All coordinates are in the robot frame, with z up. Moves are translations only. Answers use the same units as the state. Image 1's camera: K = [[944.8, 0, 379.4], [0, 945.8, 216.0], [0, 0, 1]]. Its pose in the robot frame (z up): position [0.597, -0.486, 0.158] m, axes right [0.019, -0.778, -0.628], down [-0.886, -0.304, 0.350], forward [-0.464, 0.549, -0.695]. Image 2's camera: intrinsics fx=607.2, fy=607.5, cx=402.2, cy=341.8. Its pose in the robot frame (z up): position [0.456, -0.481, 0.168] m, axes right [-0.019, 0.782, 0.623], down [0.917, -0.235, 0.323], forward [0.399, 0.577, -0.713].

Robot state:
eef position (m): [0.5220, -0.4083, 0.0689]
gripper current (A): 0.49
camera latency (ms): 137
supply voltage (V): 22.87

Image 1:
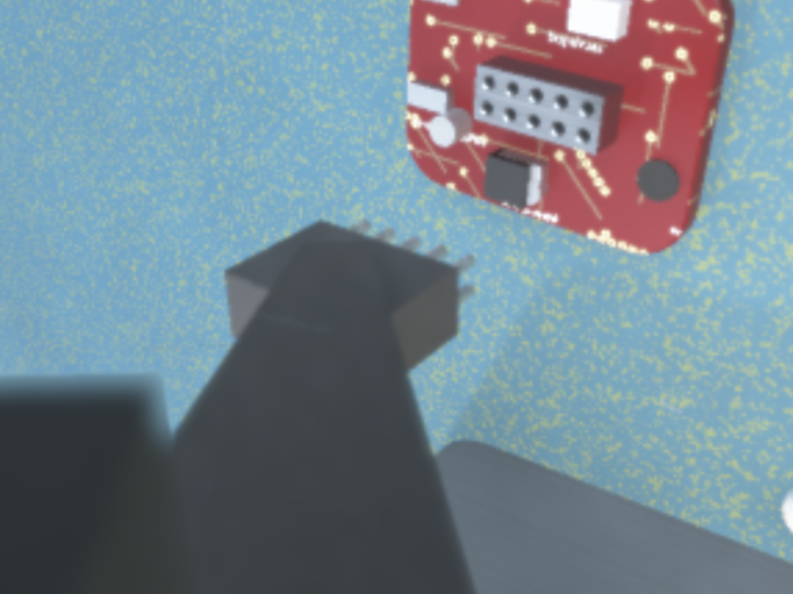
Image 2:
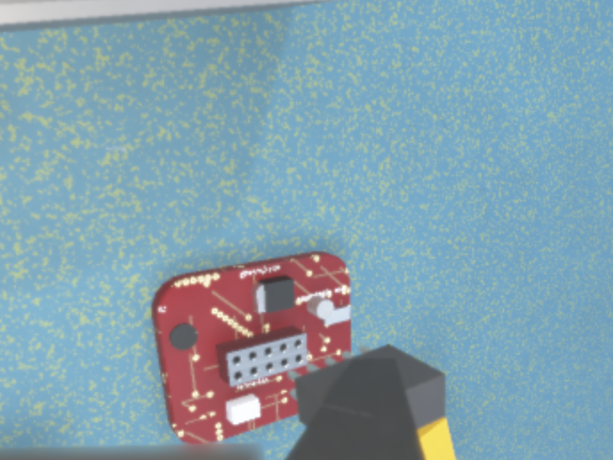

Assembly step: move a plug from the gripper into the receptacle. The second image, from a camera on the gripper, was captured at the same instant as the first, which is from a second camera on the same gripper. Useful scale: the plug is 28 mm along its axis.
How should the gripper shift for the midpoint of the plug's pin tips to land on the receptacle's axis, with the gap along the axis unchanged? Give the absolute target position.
[0.5347, -0.4053, 0.0689]
